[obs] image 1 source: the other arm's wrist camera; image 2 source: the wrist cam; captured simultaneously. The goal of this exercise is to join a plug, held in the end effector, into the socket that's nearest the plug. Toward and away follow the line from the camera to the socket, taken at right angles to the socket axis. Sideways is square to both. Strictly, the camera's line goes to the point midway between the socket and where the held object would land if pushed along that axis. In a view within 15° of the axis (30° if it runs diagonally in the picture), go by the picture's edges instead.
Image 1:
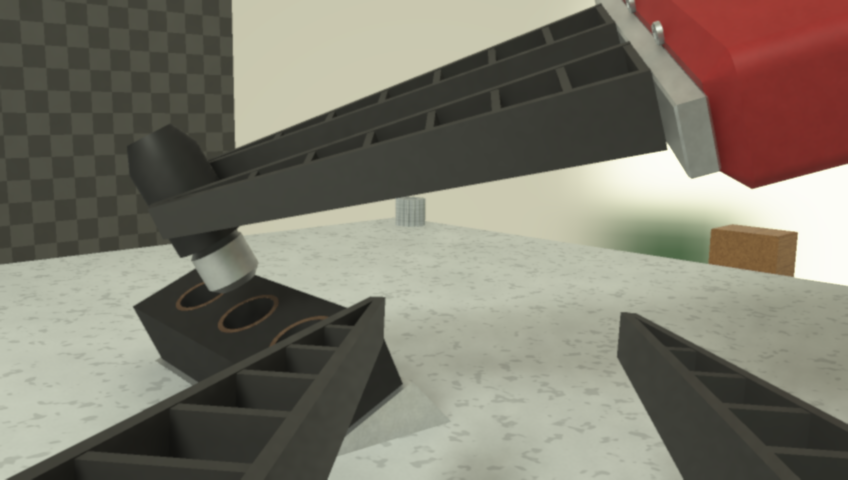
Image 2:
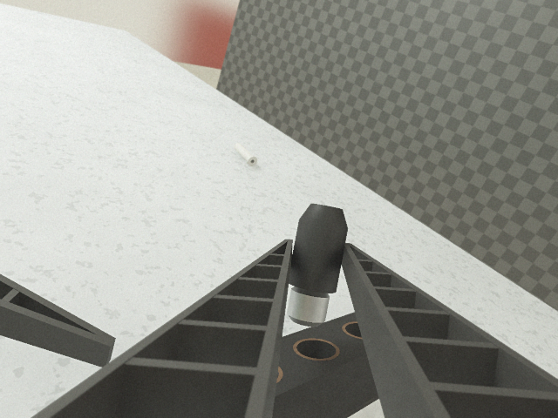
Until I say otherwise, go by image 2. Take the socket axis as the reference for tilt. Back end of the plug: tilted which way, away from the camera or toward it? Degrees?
Away from the camera, 9°
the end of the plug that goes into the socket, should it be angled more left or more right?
right
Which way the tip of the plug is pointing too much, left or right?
It points too much to the left.
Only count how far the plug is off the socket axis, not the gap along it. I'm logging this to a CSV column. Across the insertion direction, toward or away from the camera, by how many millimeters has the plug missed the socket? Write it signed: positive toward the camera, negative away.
4.1
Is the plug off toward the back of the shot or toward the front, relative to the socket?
Toward the front
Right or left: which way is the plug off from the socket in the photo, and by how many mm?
Left, 5.1 mm
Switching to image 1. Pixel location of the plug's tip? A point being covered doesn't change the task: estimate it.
x=238, y=282
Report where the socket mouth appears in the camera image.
x=248, y=313
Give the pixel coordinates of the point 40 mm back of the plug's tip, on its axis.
x=160, y=153
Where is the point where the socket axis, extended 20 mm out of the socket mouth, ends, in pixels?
x=219, y=254
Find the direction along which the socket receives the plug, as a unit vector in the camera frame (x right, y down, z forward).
[0.31, 0.86, 0.41]
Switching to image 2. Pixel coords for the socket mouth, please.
x=316, y=348
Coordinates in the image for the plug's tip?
x=304, y=322
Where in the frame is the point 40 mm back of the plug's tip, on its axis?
x=323, y=220
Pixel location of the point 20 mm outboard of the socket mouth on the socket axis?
x=319, y=301
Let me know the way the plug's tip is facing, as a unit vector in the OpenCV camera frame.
[-0.19, 0.98, -0.01]
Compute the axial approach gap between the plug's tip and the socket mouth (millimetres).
12.5 mm
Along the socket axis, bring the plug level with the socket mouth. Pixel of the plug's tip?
x=302, y=352
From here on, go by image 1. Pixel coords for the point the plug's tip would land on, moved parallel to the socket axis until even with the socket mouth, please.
x=256, y=319
